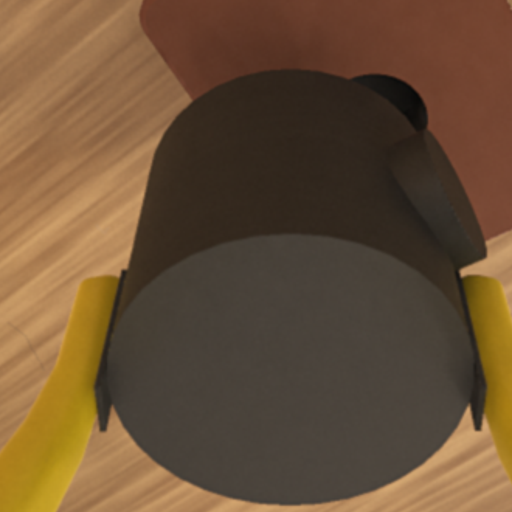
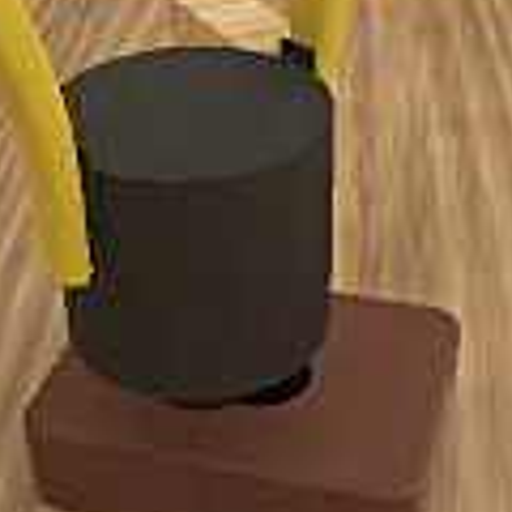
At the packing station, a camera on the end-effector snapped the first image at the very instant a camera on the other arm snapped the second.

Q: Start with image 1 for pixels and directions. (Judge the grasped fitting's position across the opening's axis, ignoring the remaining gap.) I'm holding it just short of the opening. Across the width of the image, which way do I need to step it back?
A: To the right.
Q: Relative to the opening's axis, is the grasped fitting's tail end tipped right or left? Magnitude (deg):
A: 0°
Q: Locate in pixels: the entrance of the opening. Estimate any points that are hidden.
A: (372, 122)
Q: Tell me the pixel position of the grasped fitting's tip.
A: (290, 145)
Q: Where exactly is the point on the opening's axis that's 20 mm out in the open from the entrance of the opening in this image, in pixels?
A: (380, 181)
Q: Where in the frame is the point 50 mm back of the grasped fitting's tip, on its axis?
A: (290, 333)
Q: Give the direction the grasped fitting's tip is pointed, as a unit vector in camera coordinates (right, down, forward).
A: [0.00, -0.48, 0.88]
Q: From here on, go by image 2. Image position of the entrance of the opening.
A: (259, 372)
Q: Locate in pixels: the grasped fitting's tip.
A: (203, 381)
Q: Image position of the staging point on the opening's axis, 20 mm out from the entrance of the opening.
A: (258, 293)
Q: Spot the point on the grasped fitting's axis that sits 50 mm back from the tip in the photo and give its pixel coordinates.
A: (190, 154)
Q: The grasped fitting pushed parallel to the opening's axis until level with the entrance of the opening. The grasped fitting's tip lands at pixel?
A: (204, 409)
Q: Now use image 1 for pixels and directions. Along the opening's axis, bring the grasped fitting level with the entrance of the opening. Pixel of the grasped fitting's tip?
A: (290, 125)
